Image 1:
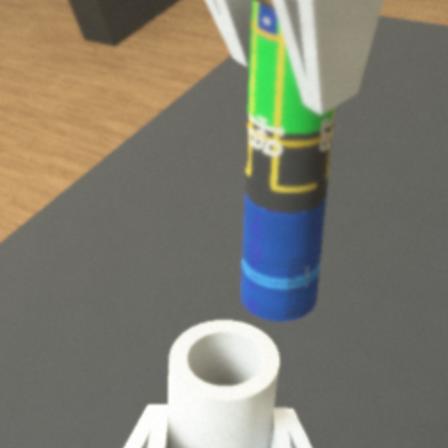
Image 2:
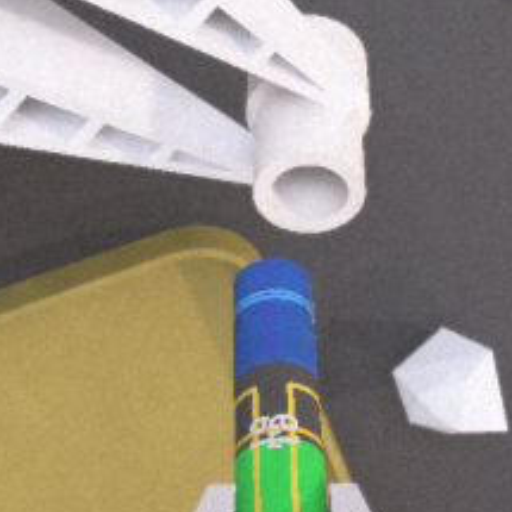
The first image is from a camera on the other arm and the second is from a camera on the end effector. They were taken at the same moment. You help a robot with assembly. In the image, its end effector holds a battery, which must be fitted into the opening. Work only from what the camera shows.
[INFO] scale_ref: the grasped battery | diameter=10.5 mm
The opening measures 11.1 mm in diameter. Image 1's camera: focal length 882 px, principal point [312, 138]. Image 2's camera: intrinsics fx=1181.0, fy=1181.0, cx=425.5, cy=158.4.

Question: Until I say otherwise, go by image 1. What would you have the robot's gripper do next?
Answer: Shift the battery 0.007 m left and 0.001 m away from the camera. Then push it straight in.
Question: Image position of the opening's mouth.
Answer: [224, 358]
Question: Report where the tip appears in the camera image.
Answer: [278, 298]
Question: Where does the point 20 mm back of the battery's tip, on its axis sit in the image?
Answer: [287, 174]
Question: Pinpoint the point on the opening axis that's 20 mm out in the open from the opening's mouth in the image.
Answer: [232, 248]
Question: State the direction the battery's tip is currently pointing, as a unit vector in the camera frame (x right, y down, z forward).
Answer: [-0.07, 0.87, 0.48]
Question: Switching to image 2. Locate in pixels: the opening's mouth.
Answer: [309, 193]
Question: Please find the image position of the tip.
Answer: [272, 282]
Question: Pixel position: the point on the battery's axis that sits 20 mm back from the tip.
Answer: [276, 403]
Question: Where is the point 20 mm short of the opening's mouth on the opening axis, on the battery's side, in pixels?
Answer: [311, 301]
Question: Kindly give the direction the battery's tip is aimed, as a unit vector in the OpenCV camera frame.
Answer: [-0.12, -0.67, 0.73]
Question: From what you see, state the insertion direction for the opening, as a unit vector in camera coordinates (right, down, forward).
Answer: [-0.08, -0.67, 0.73]
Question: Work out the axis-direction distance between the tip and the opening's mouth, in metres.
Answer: 0.013 m
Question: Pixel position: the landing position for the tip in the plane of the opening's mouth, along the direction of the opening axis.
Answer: [273, 216]
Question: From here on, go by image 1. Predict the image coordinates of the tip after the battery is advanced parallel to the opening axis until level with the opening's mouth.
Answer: [271, 365]
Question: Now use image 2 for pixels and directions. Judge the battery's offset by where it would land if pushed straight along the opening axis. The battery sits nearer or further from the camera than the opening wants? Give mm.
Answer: Further, 5 mm.
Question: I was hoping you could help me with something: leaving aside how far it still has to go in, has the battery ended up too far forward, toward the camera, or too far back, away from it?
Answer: back
